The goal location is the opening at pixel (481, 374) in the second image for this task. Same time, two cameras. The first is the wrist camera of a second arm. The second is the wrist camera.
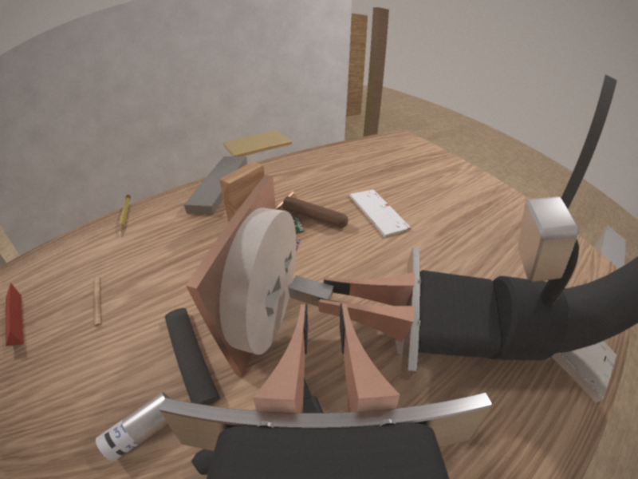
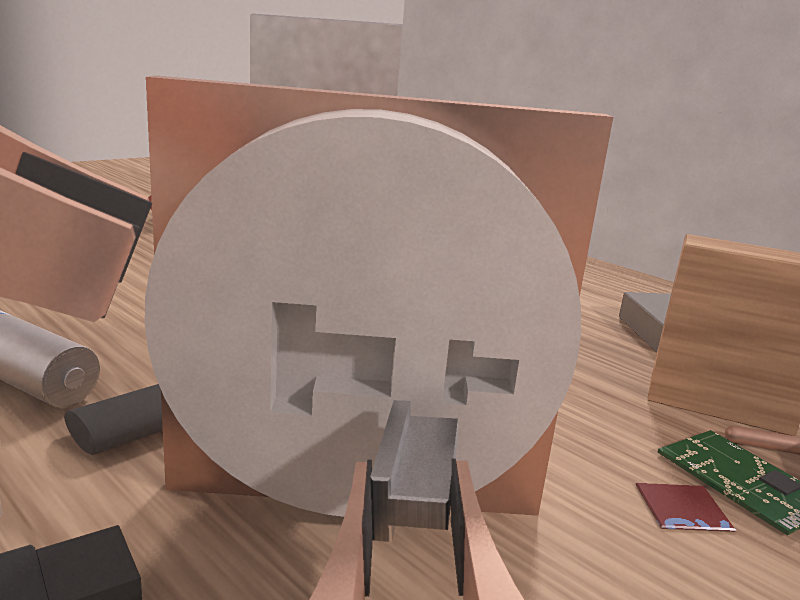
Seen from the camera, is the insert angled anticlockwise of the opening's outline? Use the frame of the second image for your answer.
Yes
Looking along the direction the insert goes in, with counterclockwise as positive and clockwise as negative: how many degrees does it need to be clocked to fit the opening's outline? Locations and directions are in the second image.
-5°
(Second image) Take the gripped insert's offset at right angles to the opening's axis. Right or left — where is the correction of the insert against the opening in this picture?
Right
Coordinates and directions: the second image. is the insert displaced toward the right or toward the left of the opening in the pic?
toward the left
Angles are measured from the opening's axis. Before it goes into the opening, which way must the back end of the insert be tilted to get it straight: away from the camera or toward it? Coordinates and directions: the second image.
The back end must be tilted 2° away from the camera.
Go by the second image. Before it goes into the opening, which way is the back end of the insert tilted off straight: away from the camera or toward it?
The back end is tilted 2° toward the camera.
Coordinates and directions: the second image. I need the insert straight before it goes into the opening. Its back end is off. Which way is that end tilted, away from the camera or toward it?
Toward the camera.
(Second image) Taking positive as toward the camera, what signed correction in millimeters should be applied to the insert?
+8.8 mm
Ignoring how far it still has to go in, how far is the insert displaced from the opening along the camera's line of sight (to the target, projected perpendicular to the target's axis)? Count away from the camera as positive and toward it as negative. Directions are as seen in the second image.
+8.8 mm
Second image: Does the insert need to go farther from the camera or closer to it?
Closer to the camera, by 8.8 mm.
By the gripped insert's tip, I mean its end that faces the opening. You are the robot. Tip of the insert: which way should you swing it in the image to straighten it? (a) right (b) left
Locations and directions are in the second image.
b
